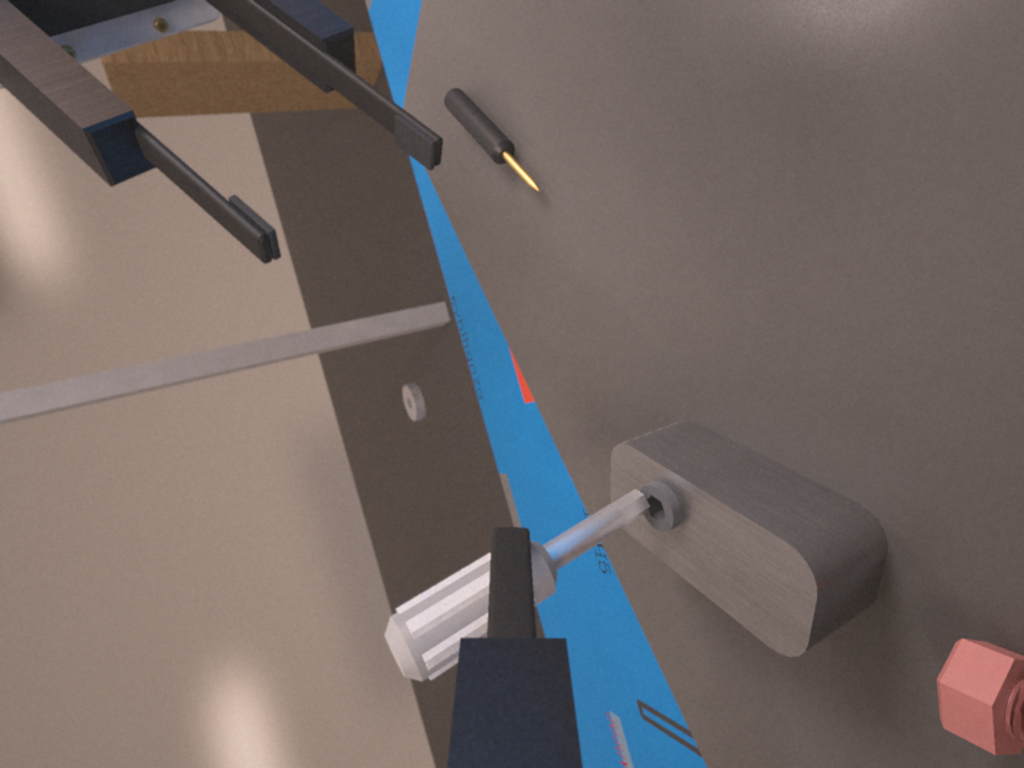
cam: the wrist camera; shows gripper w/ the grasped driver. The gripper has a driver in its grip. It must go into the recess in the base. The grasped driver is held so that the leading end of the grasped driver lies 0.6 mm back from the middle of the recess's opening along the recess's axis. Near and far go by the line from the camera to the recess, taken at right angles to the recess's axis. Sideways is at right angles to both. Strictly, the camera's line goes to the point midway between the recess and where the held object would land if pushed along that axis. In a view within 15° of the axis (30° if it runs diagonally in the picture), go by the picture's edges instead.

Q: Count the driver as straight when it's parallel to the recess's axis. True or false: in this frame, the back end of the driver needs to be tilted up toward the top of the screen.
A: True
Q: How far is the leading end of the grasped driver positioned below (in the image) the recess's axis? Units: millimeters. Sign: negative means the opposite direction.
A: -3.8
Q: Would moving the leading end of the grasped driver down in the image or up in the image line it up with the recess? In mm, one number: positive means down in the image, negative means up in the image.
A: 3.8
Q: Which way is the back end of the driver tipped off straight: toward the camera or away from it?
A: The back end is tipped away from the camera.
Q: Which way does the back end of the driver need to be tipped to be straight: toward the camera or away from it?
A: The back end needs to be tipped toward the camera.
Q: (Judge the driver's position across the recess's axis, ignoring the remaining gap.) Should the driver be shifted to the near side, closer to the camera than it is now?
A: Yes
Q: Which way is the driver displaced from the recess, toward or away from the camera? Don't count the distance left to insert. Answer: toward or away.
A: away
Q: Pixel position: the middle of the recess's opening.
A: [655, 508]
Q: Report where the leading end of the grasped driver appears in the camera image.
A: [641, 499]
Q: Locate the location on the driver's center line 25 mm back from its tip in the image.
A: [575, 541]
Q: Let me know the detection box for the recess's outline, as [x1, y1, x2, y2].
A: [646, 495, 665, 521]
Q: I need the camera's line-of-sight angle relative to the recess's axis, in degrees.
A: 56
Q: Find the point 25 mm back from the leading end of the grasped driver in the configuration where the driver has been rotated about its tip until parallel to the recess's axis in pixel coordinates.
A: [572, 530]
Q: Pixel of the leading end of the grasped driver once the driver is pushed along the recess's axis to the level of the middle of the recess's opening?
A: [643, 499]
